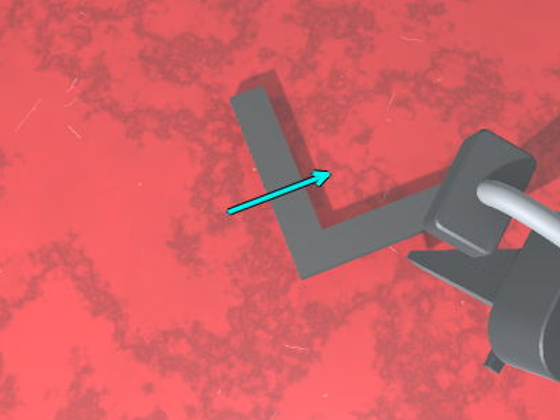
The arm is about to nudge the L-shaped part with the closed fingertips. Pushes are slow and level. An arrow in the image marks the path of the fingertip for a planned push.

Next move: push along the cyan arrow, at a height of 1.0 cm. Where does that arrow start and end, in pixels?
From [229, 211] to [326, 174]

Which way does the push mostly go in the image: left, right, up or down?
right

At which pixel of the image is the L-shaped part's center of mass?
[331, 198]

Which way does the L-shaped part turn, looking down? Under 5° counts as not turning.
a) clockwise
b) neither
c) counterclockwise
a
